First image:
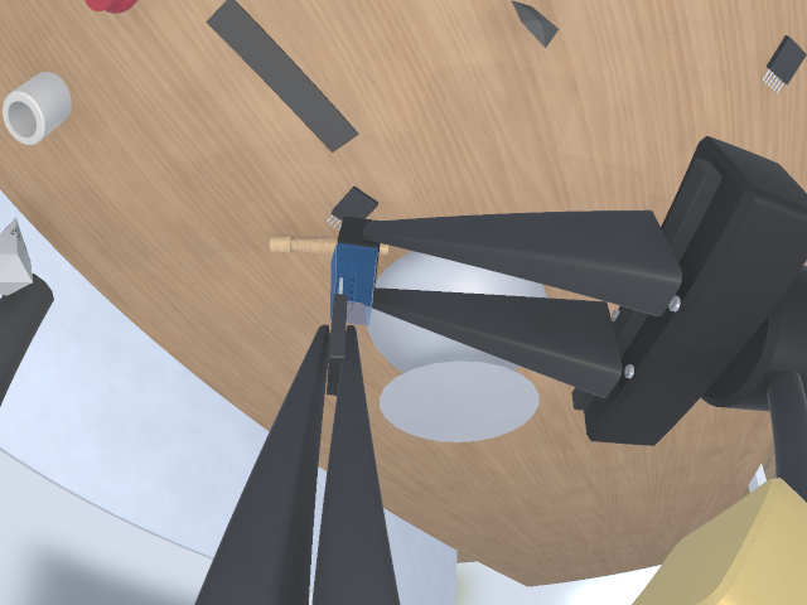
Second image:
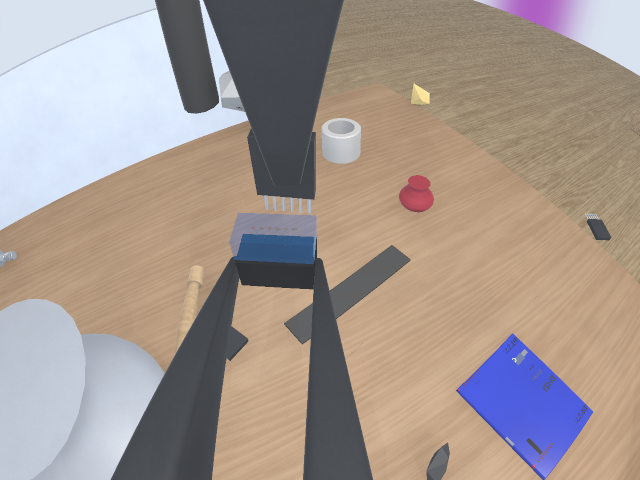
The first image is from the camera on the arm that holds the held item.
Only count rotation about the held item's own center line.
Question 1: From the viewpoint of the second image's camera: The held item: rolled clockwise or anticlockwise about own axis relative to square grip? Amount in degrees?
clockwise, 10°

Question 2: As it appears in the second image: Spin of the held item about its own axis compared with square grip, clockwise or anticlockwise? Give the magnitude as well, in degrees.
clockwise, 10°

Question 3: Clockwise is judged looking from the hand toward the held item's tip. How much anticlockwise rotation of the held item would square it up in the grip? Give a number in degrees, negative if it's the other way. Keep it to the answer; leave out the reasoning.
10

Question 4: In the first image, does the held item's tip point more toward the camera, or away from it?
away

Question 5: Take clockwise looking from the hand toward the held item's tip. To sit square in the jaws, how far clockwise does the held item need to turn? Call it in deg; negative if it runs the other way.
-10
